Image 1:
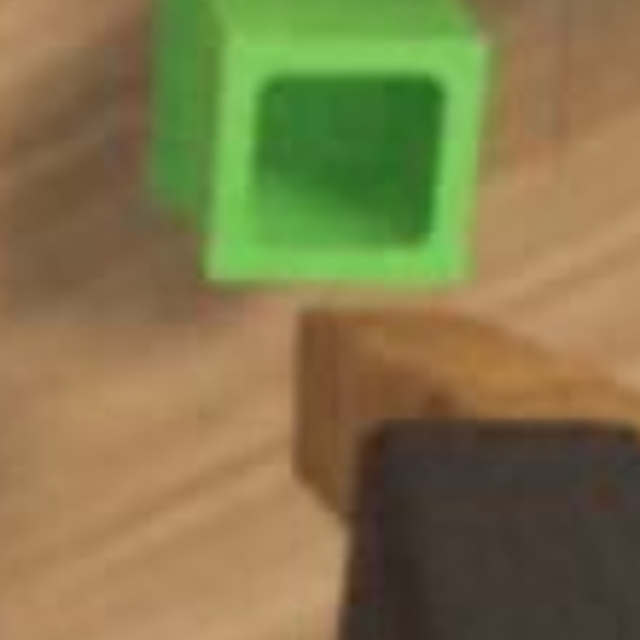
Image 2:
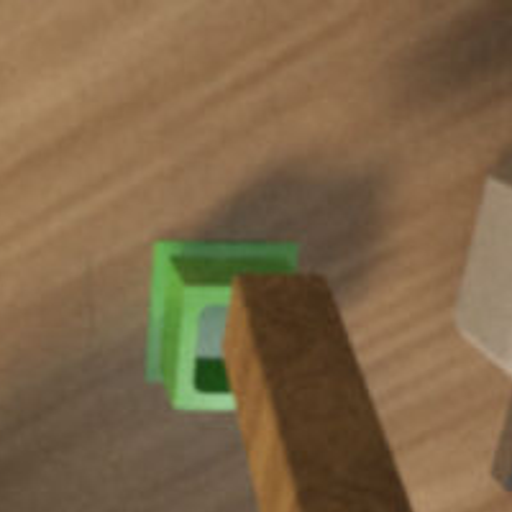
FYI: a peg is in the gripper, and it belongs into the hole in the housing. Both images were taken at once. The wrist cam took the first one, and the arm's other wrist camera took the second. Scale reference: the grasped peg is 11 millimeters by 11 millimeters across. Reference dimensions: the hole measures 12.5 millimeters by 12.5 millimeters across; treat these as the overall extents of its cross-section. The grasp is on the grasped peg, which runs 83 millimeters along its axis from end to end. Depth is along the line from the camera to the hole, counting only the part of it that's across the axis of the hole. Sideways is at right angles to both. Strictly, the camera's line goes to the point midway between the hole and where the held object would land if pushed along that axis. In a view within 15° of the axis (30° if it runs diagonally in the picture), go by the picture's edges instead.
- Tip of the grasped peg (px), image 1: (383, 396)
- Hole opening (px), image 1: (345, 162)
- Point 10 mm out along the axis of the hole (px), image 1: (374, 217)
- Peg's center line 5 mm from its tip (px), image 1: (399, 408)
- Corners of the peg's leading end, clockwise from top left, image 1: (296, 306), (475, 309), (469, 486), (291, 483)
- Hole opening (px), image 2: (241, 350)
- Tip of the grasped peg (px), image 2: (273, 314)
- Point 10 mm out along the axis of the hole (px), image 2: (255, 372)
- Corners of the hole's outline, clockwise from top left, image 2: (200, 303), (293, 304), (280, 394), (191, 393)
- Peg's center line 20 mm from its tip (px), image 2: (303, 416)
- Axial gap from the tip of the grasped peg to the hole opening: 16.5 mm
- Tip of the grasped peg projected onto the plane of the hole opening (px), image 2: (248, 281)
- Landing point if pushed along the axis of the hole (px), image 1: (336, 291)
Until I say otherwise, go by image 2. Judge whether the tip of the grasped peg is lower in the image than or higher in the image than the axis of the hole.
Higher
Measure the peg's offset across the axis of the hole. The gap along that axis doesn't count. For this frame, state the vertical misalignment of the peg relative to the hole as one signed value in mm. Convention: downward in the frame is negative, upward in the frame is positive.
+9.3 mm
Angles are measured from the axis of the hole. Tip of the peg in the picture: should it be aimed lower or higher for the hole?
lower
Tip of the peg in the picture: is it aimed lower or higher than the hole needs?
higher
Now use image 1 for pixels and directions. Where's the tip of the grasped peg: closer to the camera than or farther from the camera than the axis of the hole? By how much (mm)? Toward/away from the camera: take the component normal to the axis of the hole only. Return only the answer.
8.3 mm farther
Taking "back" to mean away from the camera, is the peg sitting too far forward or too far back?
too far back
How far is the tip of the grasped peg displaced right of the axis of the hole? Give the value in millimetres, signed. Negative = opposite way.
-4.2
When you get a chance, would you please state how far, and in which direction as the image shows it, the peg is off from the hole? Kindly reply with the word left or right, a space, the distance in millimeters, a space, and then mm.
left 4.2 mm
